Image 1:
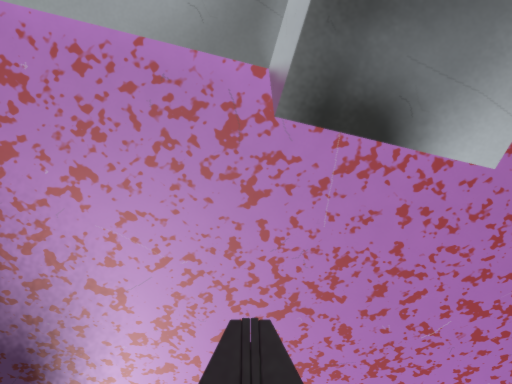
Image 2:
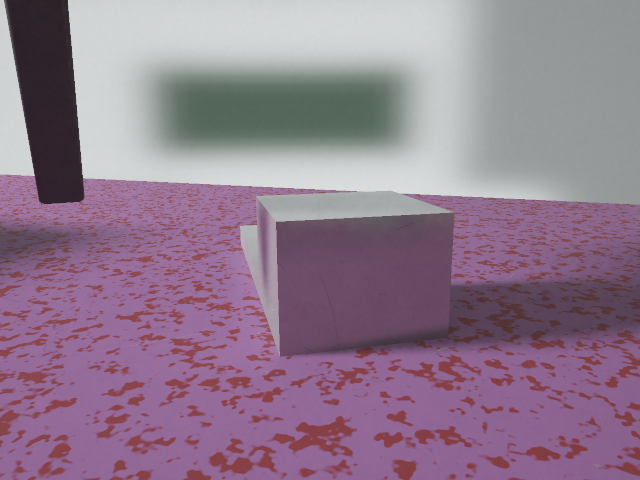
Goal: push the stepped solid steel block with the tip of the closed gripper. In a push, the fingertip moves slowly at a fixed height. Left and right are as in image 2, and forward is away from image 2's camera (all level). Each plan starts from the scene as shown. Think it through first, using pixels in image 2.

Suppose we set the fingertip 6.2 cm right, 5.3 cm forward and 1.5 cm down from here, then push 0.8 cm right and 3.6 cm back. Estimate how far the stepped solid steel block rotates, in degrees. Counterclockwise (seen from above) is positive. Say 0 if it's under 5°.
Center of mass: (327, 257)
Path: (277, 217) to (293, 236)
Looking along the push, its line passes 1.4 cm right of the center of mass.
Pushing on the right turns it counterclockwise.
Answer: 14

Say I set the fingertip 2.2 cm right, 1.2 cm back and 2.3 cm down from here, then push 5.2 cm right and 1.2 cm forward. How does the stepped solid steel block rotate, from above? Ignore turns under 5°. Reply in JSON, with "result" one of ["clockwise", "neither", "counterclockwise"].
Center of mass: (327, 257)
Path: (127, 282) to (302, 269)
Looking along the push, its line passes 2.4 cm right of the center of mass.
Pushing on the right turns it counterclockwise.
Answer: {"result": "counterclockwise"}
